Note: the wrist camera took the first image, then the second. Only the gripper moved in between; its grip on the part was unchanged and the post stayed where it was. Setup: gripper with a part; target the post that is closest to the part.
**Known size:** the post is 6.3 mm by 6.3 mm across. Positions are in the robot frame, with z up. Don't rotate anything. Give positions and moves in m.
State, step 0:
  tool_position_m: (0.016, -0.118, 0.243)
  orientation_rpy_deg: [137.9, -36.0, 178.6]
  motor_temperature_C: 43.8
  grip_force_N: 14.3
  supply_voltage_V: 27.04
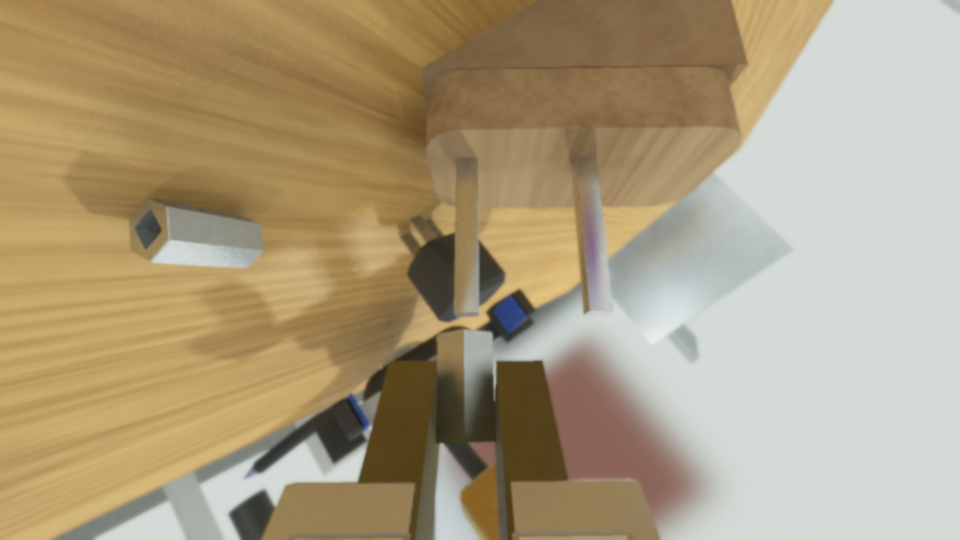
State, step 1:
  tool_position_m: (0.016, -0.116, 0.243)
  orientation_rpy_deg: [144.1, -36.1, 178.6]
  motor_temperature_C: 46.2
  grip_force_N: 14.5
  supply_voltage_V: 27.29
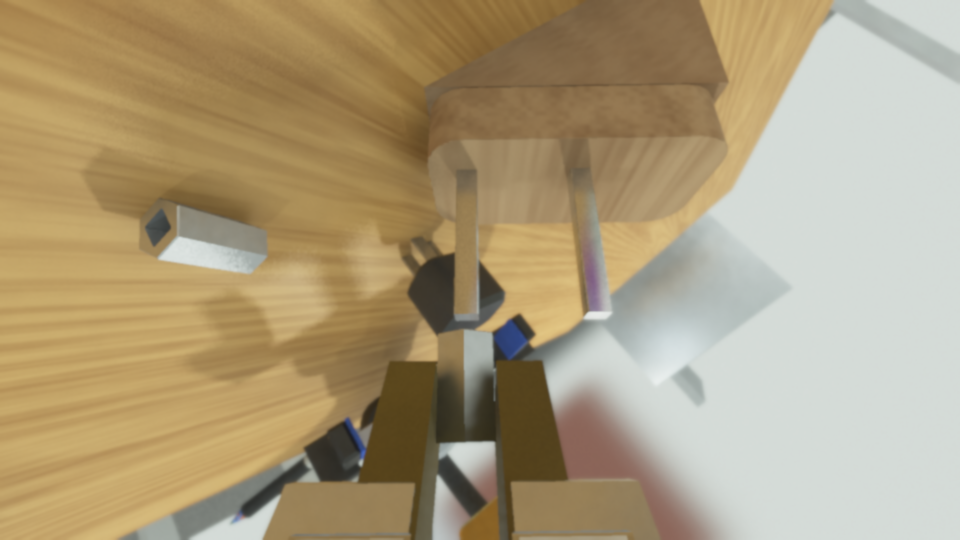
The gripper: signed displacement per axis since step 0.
(0.000, 0.002, 0.000)
